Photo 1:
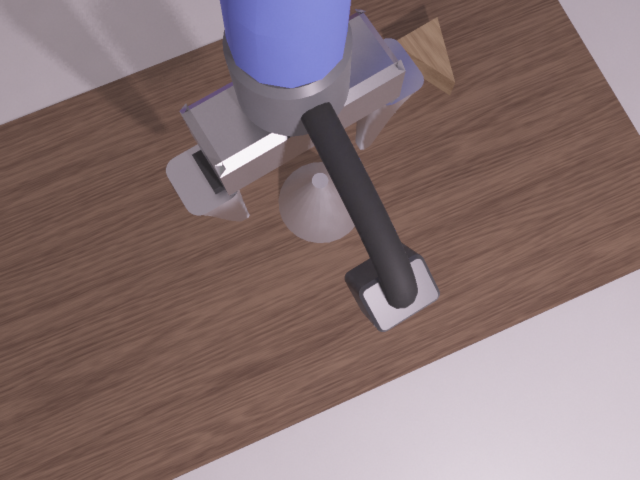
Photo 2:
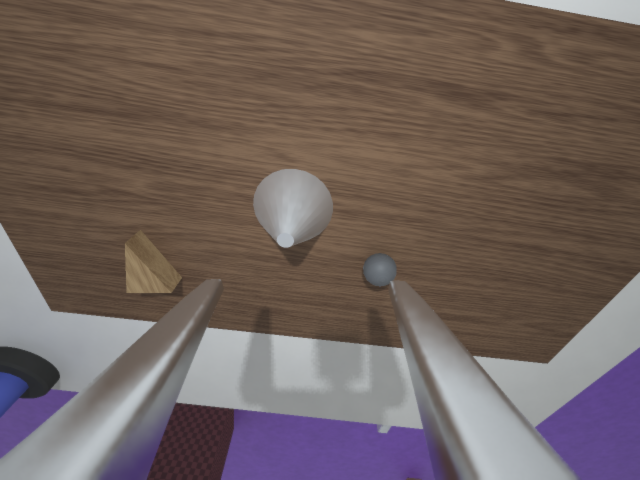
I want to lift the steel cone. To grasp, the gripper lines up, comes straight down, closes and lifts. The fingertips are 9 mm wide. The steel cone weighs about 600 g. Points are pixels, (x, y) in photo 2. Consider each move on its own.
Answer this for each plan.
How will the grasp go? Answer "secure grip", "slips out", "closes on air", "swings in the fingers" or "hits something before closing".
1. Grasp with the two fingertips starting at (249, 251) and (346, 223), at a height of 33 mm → slips out
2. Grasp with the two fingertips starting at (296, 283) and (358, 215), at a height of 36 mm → closes on air
